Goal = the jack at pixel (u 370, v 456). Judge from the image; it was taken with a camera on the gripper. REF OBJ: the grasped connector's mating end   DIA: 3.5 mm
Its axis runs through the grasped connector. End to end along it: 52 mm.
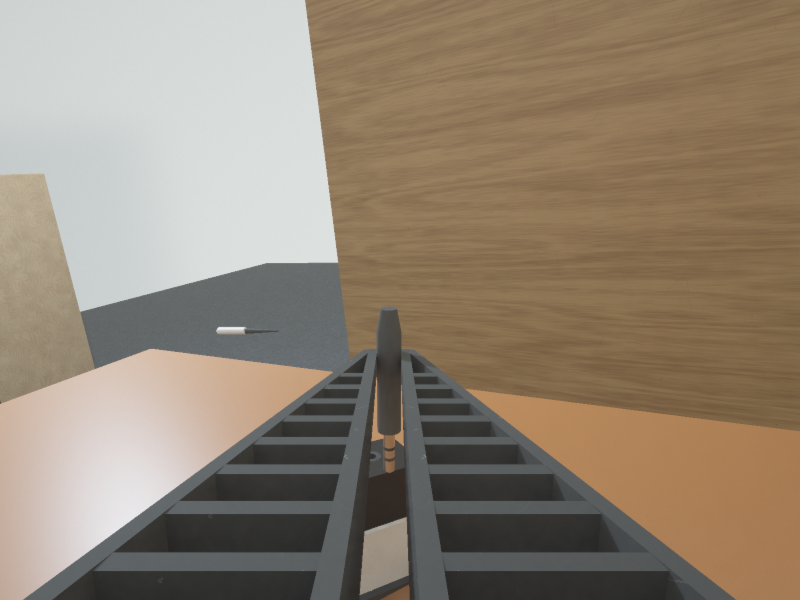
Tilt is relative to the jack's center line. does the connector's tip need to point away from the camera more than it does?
no
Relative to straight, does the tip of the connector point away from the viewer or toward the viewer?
away
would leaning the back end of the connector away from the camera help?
yes
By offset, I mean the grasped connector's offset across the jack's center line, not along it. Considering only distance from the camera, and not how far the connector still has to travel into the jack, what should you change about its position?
Move it farther from the camera
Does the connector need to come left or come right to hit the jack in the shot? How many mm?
Left, 6.3 mm
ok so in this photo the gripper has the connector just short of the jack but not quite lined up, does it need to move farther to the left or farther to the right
farther to the left
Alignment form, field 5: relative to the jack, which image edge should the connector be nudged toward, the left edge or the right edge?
Left edge
